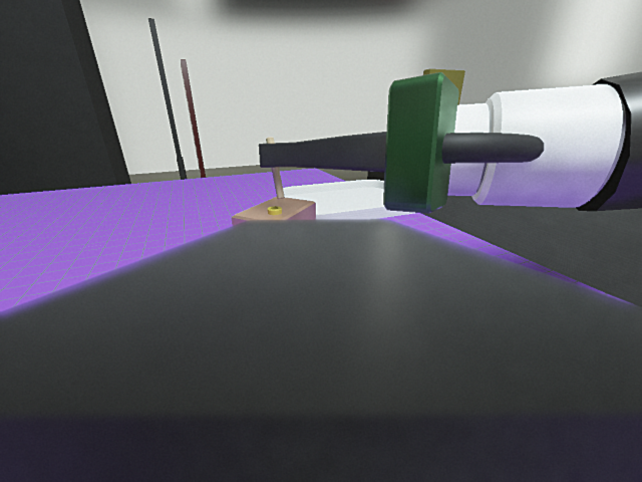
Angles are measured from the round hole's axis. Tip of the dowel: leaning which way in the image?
Right

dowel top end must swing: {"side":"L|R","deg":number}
{"side":"R","deg":7}

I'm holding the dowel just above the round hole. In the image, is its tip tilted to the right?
Yes

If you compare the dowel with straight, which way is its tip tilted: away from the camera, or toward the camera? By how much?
Toward the camera, 18 degrees

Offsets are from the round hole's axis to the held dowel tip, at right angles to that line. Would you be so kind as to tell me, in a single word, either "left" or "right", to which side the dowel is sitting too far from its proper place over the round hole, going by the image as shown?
right

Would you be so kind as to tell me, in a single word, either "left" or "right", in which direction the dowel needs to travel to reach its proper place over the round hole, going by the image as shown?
left
